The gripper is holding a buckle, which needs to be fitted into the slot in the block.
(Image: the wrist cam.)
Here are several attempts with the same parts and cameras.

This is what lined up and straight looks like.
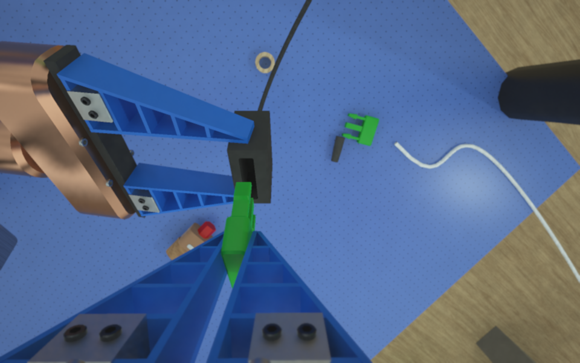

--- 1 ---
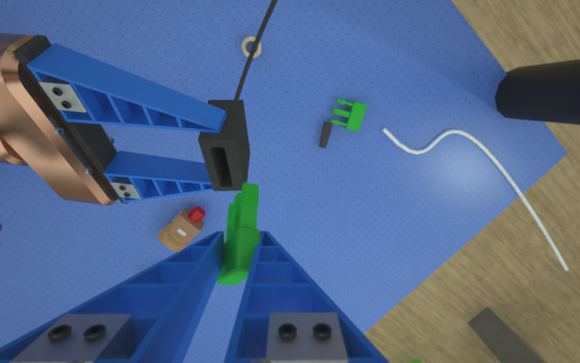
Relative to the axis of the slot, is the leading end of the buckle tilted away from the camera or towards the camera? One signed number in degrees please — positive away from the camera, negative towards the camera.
-12
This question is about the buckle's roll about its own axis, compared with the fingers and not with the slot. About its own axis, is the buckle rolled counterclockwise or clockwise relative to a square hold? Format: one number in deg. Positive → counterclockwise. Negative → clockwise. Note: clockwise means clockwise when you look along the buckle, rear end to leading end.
-23
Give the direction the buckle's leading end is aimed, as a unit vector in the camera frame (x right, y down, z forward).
[0.01, -0.89, 0.46]

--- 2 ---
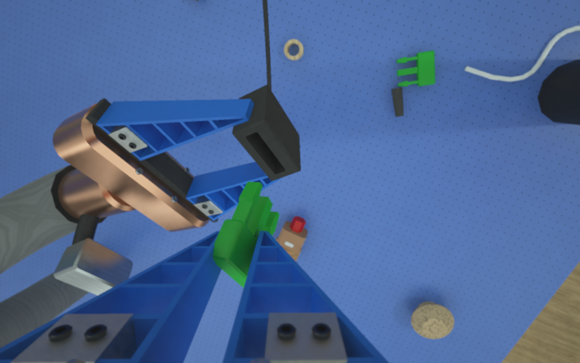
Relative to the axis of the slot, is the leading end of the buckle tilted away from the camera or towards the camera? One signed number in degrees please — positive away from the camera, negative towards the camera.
-10
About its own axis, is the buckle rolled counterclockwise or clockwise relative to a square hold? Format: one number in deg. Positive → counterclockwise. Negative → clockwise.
17
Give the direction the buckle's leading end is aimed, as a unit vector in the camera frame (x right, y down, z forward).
[0.27, -0.80, 0.53]

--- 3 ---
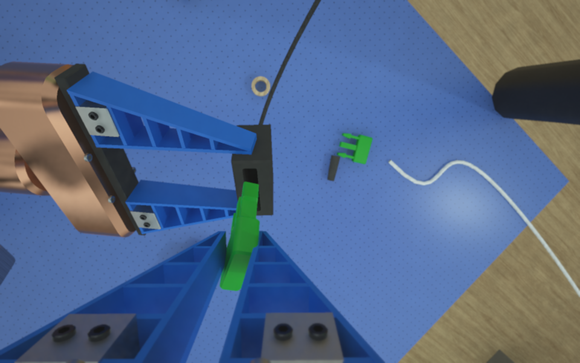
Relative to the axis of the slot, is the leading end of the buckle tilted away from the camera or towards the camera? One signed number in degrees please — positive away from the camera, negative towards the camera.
-5
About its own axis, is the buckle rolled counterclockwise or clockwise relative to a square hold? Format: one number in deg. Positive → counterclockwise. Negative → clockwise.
-18
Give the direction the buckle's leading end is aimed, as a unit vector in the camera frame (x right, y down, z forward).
[-0.01, -0.74, 0.67]

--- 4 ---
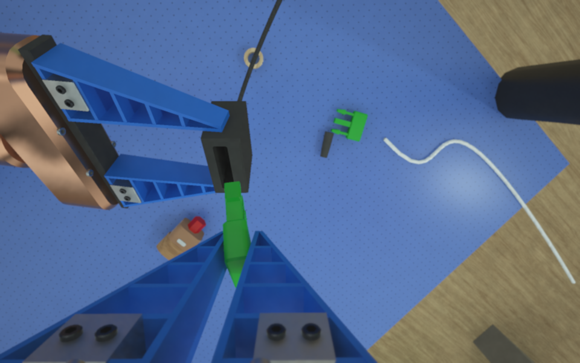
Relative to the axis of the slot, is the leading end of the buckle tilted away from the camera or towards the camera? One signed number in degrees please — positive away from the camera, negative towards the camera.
-4
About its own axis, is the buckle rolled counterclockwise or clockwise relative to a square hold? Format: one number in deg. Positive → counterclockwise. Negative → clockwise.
-1
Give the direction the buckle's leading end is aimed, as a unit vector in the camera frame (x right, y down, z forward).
[-0.17, -0.80, 0.58]
